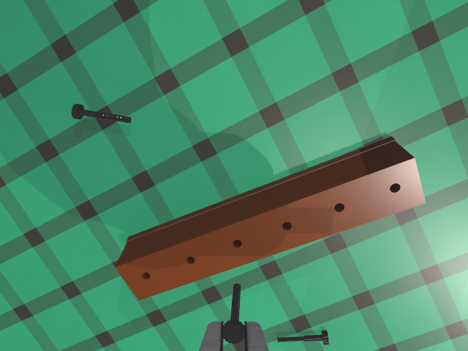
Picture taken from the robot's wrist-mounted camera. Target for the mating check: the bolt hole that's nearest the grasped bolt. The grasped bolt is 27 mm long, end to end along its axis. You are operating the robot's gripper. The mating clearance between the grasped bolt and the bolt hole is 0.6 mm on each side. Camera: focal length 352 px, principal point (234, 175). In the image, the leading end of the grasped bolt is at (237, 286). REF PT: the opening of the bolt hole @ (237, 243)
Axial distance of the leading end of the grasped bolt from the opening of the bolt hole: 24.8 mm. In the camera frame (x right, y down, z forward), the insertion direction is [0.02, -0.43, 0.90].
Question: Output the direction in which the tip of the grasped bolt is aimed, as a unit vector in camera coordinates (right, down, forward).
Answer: [0.05, -0.26, 0.96]
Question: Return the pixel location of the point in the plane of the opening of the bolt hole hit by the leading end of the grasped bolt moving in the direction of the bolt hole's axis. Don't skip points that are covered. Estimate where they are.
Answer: (237, 247)
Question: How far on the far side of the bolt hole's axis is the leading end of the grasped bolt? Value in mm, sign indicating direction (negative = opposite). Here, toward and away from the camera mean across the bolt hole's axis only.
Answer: 2
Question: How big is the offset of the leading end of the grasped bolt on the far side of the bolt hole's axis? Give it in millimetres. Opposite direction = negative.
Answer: 2
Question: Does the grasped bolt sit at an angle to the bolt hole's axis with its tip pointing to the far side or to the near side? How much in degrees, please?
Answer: far side, 10 degrees
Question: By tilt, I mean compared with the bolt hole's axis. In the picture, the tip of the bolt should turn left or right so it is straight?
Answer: left
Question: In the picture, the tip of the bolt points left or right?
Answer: right
